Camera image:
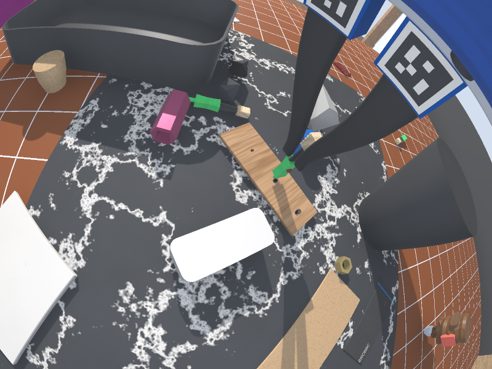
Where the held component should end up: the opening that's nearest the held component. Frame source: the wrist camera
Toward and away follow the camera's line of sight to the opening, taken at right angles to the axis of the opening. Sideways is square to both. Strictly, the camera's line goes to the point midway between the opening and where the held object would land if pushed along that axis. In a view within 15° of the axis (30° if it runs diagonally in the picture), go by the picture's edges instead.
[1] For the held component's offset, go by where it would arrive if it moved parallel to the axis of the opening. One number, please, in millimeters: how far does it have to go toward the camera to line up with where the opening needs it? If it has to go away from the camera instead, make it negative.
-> +2.6 mm
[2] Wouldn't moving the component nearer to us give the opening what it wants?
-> Yes
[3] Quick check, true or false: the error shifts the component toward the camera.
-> False
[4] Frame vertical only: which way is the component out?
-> Toward the top
